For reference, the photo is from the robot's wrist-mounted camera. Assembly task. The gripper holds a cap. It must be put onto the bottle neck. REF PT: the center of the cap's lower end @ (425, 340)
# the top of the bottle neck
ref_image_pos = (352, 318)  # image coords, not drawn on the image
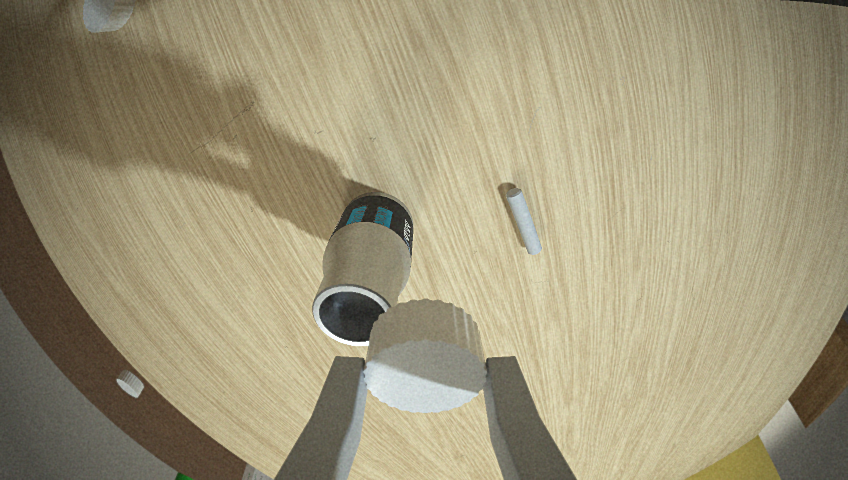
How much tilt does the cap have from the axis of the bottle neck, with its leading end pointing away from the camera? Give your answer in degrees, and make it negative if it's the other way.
1

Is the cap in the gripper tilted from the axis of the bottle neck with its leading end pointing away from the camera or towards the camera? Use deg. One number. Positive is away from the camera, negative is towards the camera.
1

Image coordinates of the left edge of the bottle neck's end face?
(313, 312)

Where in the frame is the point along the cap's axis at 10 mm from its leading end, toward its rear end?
(425, 368)

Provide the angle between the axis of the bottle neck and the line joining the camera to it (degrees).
45

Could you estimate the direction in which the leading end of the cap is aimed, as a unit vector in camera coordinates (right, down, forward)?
[0.00, -0.48, 0.88]

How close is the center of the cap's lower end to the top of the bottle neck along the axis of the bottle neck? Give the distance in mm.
7.4 mm

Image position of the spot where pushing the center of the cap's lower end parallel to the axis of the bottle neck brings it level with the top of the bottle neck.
(425, 322)

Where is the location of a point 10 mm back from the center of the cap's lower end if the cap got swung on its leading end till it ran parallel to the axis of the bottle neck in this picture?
(425, 369)
